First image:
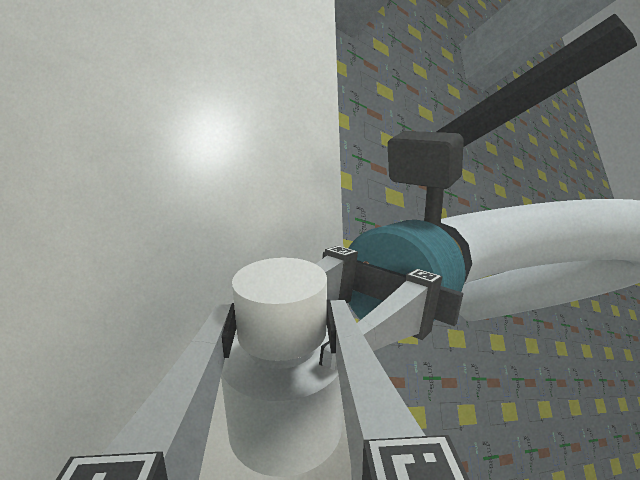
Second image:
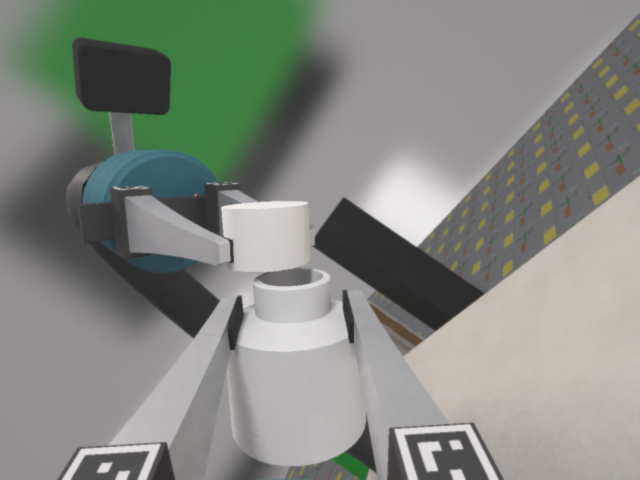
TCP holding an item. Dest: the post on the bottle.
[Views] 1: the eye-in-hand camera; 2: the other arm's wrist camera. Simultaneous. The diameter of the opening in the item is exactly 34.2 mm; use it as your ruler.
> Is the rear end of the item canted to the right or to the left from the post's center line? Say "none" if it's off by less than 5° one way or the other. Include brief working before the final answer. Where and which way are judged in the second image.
Leading end at (269, 262)
20 mm back along its center line: (266, 217)
If it were straight, that would be at (266, 217)
The difference has a component of 0.0 px to the right
At about 2.33 px/mm, that's 0.0 / 2.33 = 0.0 mm
Its rear end leans asin(0.0 / 20) = 0° that way
Answer: none

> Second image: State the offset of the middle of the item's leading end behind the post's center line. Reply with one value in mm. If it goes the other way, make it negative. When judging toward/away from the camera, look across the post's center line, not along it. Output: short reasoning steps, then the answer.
The second image: leading end at (269, 262), post at (291, 277)
The first image: leading end at (282, 331), post at (281, 320)
Let g be the gap along the axis, d the offset away from the second image's camera, and s the offset to the right in the second image
s ≈ -9.3 mm
In the second image it looks 7.3 mm out along the axis: 0.97 g + 0.26 d + 0.01 s = 7.3
In the first image it looks -4.6 mm out along the axis: 0.82 g - 0.45 d + 0.36 s = -4.6
Solving: g = 4.6 mm, d = 11.2 mm
Answer: 11.2

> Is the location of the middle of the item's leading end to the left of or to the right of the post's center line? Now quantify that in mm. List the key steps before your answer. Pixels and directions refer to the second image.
Leading end at (269, 262), post at (291, 277)
Gap along the axis ≈ 4.6 mm
Pushed straight on, it lands at (269, 272)
Its miss has a component of 21.7 px to the left
Scale that way ≈ 2.33 px/mm
Offset = 21.7 / 2.33 = 9.3 mm
Answer: Left, 9.3 mm
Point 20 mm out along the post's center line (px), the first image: (279, 281)
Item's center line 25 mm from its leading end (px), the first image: (280, 278)
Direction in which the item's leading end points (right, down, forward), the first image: [0.00, 0.92, 0.40]
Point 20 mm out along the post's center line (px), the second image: (289, 230)
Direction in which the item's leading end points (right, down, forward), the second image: [0.04, 0.98, 0.17]
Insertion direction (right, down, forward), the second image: [0.04, 0.98, 0.17]
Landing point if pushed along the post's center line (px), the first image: (282, 340)
